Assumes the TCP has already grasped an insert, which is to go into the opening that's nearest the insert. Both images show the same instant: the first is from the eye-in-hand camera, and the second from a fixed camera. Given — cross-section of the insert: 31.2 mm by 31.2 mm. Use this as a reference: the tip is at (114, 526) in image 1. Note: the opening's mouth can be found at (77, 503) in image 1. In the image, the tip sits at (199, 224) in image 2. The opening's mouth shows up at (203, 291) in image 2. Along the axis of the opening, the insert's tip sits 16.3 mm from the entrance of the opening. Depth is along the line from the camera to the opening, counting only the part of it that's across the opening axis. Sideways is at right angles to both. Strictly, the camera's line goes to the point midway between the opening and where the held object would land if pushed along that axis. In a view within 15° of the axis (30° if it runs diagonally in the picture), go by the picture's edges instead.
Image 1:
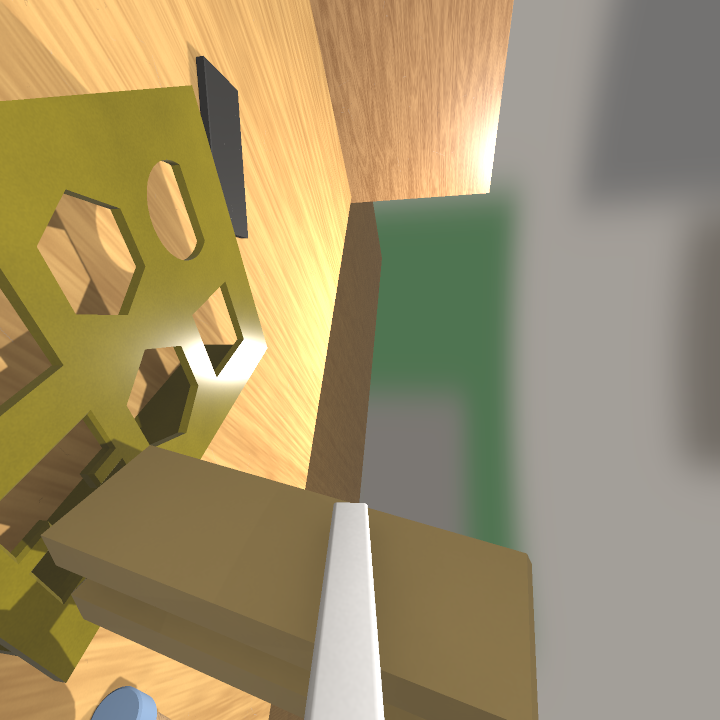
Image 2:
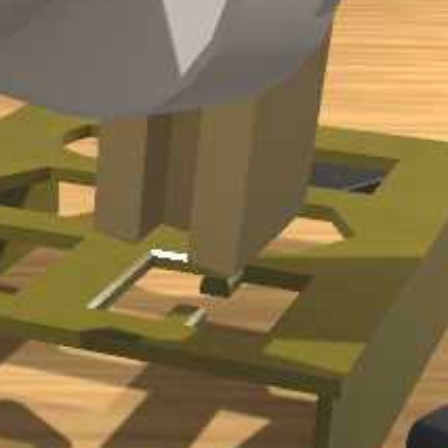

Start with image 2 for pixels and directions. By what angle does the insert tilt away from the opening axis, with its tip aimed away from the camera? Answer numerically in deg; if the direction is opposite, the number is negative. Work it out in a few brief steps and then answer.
If it were straight, the insert would be seen about 71° from end-on
It's seen about 60° from end-on
Its tail end leans 71 - 60 = 11° towards the camera, so its tip points away from the camera
Answer: 11
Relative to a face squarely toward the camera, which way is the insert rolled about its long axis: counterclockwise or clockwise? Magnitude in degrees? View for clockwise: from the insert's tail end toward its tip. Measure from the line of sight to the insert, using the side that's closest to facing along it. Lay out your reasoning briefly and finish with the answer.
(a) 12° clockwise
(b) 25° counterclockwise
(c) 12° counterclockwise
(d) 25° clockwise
Across its tip, its midline runs from (137, 203) to (264, 246)
Square to the camera, that would run from (127, 217) to (271, 231)
So it's rolled about 25° clockwise
Answer: d
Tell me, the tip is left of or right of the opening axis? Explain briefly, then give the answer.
Tip at (199, 224), opening at (203, 291)
Gap along the axis ≈ 16.3 mm
Pushed straight in, it lands at (194, 300)
Its miss has a component of 8.5 px left
Scale that way ≈ 4.87 px/mm
Offset = 8.5 / 4.87 = 1.7 mm
Answer: Left
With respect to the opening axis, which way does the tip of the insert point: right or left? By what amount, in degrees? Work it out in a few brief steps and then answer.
Tip at (199, 224)
20 mm back along its center line: (209, 133)
If it were straight, that would be at (205, 126)
The difference has a component of 4.1 px right
At about 5.19 px/mm, that's 4.1 / 5.19 = 0.8 mm
Its tail end leans asin(0.8 / 20) = 2° that way, so its tip points left
Answer: Left, 2°
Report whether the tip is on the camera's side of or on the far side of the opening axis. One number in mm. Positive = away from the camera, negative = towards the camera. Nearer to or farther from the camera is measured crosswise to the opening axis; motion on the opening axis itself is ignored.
-5.4
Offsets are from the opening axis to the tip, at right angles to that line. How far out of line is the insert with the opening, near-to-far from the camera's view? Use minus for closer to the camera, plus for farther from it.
-5.4 mm
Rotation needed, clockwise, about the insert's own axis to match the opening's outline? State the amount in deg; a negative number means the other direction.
-8
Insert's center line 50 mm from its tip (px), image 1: (284, 587)
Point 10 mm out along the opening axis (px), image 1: (108, 506)
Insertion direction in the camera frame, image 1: [-0.98, 0.00, 0.19]
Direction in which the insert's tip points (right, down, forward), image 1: [-0.95, -0.18, 0.27]
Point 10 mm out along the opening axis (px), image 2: (206, 245)
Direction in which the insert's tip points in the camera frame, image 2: [-0.03, 0.79, 0.61]
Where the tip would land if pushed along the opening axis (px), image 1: (62, 521)
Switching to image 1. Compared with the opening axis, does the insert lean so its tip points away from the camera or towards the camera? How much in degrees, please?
0°
